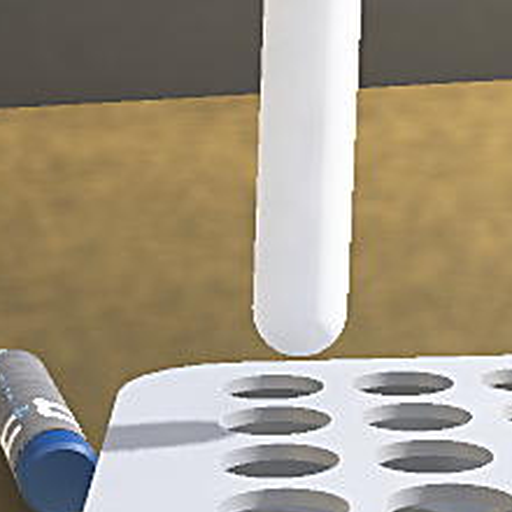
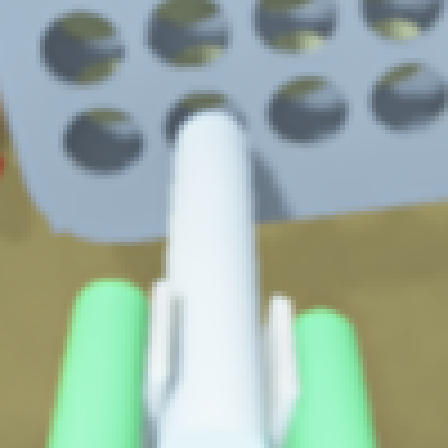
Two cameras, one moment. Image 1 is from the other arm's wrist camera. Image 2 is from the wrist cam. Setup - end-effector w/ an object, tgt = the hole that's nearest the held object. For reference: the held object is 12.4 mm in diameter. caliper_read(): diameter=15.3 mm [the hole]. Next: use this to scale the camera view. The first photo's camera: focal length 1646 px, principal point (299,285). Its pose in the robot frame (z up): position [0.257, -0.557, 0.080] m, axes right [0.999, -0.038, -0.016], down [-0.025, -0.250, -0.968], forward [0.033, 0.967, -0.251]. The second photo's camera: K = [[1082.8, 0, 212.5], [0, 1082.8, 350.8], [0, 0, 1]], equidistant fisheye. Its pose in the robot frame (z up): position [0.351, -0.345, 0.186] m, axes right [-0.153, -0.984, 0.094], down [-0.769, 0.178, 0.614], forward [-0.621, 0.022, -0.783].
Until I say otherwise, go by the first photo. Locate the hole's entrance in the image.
(275,420)

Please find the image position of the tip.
(297,354)

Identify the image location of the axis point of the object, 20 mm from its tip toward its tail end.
(304,205)

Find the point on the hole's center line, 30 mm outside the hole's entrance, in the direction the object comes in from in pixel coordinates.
(270,200)

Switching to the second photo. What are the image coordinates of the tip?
(212,134)

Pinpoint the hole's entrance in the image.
(205,128)

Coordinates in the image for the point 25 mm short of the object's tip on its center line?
(212,200)

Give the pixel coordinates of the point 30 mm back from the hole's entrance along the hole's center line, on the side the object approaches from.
(208,212)

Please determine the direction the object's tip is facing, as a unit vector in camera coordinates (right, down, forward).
[0.00, -0.58, 0.81]

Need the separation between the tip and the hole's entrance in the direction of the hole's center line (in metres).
0.0094

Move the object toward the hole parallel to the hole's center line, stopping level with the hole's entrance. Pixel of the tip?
(211,111)

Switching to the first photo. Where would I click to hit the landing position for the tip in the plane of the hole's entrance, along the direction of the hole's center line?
(299,423)

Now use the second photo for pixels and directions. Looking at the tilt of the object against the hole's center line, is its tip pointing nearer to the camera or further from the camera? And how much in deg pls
3 degrees further

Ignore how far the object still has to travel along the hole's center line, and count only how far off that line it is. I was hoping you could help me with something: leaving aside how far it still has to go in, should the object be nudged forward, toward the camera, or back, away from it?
back

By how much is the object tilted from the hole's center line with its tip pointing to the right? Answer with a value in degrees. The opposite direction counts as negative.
1

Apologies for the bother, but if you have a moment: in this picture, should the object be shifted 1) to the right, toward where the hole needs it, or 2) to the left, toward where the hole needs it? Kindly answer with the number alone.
2

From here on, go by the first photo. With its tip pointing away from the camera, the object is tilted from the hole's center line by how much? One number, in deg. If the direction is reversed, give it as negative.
-1
